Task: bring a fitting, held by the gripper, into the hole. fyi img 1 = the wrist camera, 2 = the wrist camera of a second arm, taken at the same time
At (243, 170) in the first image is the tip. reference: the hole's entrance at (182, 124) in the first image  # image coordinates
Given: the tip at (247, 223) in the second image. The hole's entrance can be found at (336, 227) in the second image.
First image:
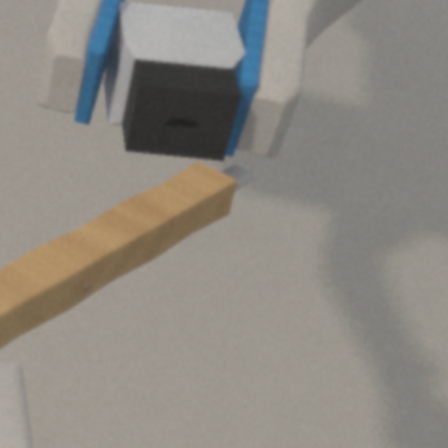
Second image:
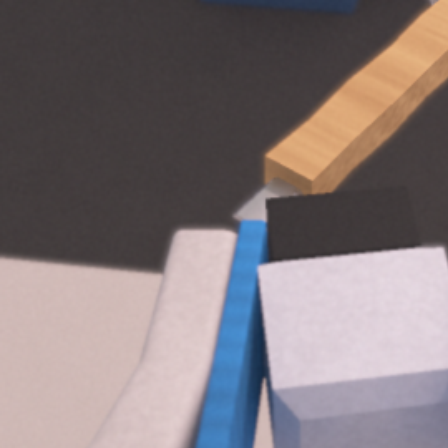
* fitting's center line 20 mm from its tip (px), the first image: (145, 226)
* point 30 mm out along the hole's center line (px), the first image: (211, 262)
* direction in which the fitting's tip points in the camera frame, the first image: [0.72, -0.38, 0.57]
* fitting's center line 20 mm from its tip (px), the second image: (363, 114)
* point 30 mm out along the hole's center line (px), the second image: (299, 33)
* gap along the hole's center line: 5 mm
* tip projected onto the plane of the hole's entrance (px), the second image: (252, 258)
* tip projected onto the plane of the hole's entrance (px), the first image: (238, 151)
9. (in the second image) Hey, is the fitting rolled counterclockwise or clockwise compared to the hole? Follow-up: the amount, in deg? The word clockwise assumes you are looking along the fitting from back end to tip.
1.9° counterclockwise
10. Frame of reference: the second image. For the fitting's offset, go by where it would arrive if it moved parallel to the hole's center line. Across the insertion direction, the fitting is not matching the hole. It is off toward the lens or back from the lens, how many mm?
Back from the lens, 2 mm.
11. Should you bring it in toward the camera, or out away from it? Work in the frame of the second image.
In toward the camera
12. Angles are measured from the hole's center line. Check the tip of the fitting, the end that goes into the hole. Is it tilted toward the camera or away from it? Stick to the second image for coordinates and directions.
Toward the camera
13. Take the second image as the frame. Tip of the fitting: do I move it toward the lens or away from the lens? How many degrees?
Away from the lens, 5.0°
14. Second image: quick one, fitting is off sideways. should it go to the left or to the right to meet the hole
to the right
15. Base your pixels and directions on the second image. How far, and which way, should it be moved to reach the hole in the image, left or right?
8 mm right
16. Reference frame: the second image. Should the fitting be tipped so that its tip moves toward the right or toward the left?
Its tip should move toward the right.
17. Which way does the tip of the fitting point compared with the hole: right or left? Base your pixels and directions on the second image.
Left
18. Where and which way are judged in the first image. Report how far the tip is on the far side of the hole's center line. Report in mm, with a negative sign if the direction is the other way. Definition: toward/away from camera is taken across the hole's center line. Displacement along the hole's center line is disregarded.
6
